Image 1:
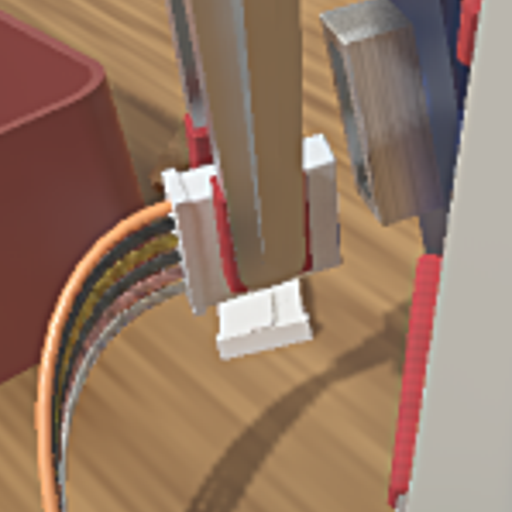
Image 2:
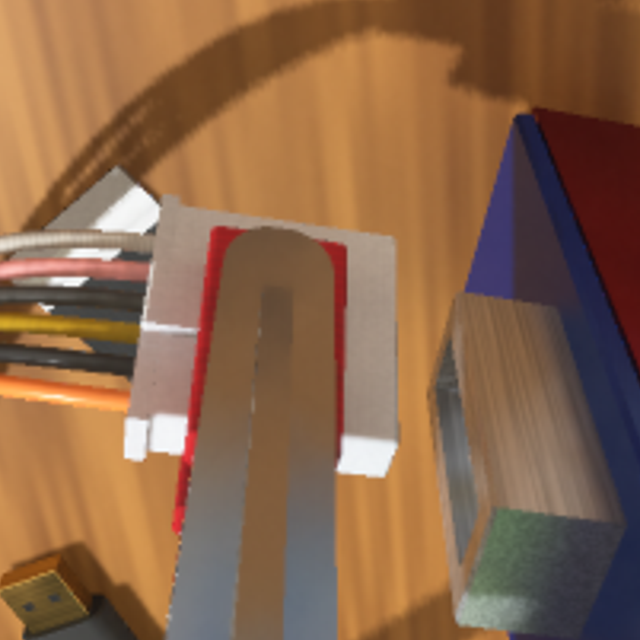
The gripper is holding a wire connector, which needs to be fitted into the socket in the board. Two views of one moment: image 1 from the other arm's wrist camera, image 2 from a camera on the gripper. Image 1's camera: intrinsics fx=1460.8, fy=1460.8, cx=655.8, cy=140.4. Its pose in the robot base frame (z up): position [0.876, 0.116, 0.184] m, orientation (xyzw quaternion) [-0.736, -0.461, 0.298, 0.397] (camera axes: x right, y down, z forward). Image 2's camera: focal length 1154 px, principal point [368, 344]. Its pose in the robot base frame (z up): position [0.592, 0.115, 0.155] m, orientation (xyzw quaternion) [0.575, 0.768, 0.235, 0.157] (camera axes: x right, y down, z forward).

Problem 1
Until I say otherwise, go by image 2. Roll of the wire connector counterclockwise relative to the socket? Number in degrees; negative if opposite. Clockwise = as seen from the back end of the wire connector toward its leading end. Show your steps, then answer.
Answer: Across its leading end, its midline runs from [389, 254] to [392, 462]
Matched to the socket, that would run from [381, 285] to [402, 430]
So it's rolled about 19° clockwise
Answer: -19

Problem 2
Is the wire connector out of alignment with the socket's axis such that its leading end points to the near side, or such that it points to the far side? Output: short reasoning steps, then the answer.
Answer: If it were straight, the wire connector would be seen about 81° from end-on
It's seen about 80° from end-on
Its back end leans 81 - 80 = 1° to the near side, so its leading end points to the far side
Answer: Far side

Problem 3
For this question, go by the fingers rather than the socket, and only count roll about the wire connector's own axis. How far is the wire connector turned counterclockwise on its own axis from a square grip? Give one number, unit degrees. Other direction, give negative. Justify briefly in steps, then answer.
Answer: Across its leading end, its midline runs from [389, 254] to [392, 462]
Square in the fingers, that would run from [390, 252] to [391, 464]
So it's rolled about 1° counterclockwise
Answer: 1

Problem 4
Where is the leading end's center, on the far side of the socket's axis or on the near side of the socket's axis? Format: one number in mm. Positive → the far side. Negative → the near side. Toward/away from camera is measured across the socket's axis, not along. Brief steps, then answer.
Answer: Image 2: leading end at [391, 351], socket at [454, 440]
Image 1: leading end at [332, 201], socket at [350, 122]
Let g be the gap along the axis, d the offset away from image 2's camera, and s the offset downward in image 2
s ≈ -8.2 mm
In image 2 it looks 8.1 mm out along the axis: 0.98 g + 0.22 d + 0.01 s = 8.1
In image 1 it looks 12.1 mm across the axis (down is positive): 1.0 d - 0.09 s = 12.1
Solving: g = 5.8 mm, d = 11.4 mm
Answer: 11.4
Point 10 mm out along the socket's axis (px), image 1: [293, 139]
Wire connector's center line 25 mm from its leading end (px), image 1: [187, 244]
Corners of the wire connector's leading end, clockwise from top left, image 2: [396, 234], [399, 444], [385, 479], [383, 273]
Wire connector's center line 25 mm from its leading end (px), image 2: [157, 320]
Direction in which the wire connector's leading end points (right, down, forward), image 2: [0.98, 0.13, 0.16]
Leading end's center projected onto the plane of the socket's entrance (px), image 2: [443, 359]
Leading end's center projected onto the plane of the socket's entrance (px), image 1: [364, 190]

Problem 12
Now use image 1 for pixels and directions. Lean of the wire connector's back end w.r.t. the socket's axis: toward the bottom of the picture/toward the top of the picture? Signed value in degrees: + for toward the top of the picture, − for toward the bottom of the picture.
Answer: 2

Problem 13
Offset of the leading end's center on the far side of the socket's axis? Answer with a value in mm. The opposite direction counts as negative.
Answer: 7.3

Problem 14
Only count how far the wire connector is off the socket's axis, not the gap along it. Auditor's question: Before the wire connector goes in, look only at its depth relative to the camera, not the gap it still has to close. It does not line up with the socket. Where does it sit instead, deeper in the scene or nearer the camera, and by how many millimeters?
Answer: Deeper in the scene, 7.3 mm
